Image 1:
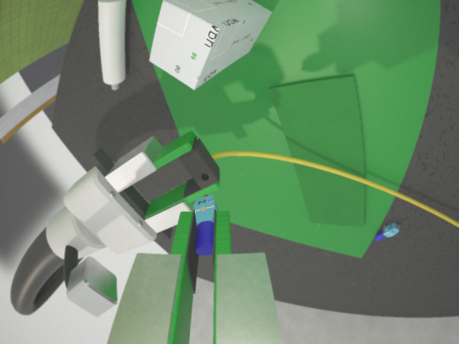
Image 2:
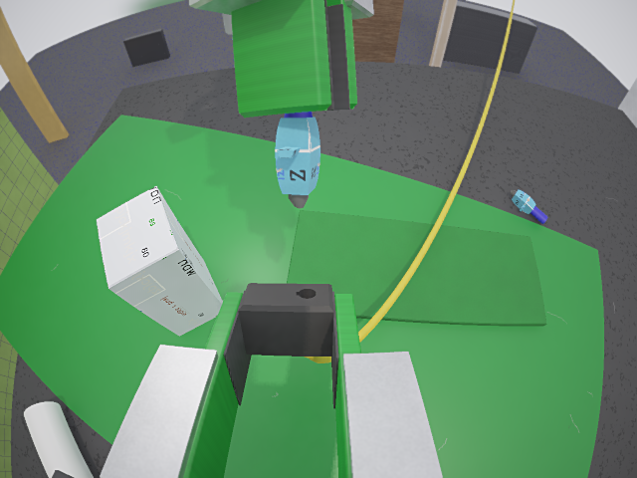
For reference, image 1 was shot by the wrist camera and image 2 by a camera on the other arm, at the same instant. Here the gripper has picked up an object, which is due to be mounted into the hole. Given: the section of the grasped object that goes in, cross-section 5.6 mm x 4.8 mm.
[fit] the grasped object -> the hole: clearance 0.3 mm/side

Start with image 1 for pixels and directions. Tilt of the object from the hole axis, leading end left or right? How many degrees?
0°
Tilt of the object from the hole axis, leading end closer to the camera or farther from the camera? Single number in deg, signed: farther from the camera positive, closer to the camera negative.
0
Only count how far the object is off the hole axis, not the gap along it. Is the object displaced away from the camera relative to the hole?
No
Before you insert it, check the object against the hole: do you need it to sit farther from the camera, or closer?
Farther
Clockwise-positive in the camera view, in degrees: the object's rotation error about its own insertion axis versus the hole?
14°
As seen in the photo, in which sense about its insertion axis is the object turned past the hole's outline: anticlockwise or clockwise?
clockwise
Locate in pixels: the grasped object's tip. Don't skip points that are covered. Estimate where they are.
(207, 196)
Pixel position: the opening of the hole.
(205, 177)
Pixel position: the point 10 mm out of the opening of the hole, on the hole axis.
(204, 185)
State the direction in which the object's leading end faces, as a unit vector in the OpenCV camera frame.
[-0.06, -0.49, 0.87]
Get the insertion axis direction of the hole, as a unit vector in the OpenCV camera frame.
[-0.06, -0.49, 0.87]
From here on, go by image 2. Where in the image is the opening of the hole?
(307, 293)
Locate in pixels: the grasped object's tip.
(299, 207)
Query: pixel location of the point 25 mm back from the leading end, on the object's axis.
(298, 116)
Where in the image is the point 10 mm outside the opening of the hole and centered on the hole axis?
(306, 264)
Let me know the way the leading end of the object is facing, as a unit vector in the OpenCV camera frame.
[0.00, 0.91, 0.41]
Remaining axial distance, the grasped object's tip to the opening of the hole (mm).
26 mm
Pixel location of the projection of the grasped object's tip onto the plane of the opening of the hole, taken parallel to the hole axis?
(301, 287)
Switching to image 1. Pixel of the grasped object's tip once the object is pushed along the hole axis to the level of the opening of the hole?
(208, 173)
